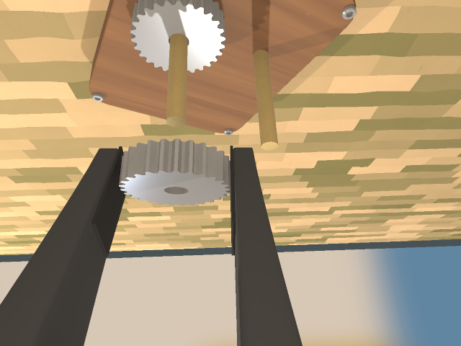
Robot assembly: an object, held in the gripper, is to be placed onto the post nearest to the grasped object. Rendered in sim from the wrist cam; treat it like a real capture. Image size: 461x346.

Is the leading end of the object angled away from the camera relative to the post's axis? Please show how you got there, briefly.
Leading end at [177, 162]
10 mm back along its center line: [176, 190]
If it were straight, that would be at [176, 189]
The difference has a component of 0.8 px away from the camera
At about 1.16 px/mm, that's 0.8 / 1.16 = 0.7 mm
Its rear end leans asin(0.7 / 10) = 4° that way, so its leading end points towards the camera
Final answer: no
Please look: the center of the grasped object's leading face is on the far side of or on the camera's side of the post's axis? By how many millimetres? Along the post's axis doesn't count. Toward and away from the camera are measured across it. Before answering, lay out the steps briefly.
Leading end at [177, 162], post at [176, 121]
Gap along the axis ≈ 12.9 mm
Pushed straight on, it lands at [178, 130]
Its miss has a component of 8.0 px away from the camera
Scale that way ≈ 1.57 px/mm
Offset = 8.0 / 1.57 = 5.1 mm
Final answer: far side, 5.1 mm
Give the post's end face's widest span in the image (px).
20 px
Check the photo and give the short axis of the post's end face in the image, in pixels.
11 px
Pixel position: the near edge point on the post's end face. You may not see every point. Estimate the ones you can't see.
[176, 116]
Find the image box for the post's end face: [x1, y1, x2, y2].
[166, 116, 186, 127]
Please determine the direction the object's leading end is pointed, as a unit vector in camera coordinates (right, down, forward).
[-0.01, -0.93, 0.36]
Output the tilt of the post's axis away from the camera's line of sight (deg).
57°
